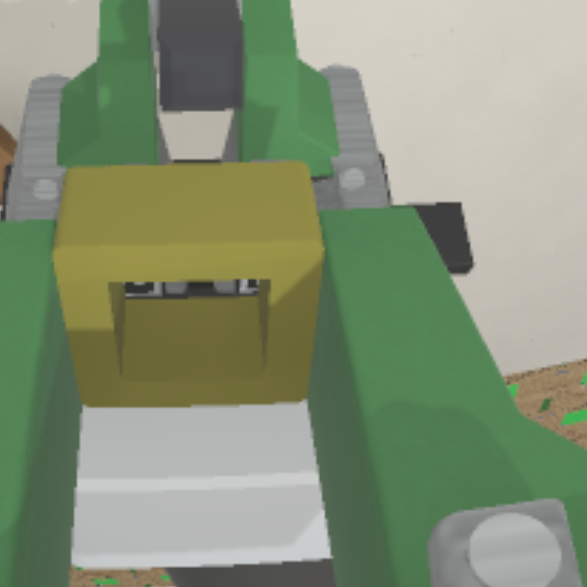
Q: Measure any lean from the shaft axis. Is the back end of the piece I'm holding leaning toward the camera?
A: No.
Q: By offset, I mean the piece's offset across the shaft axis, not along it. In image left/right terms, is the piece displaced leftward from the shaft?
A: Yes
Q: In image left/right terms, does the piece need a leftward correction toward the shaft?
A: No
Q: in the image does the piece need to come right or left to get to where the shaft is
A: right
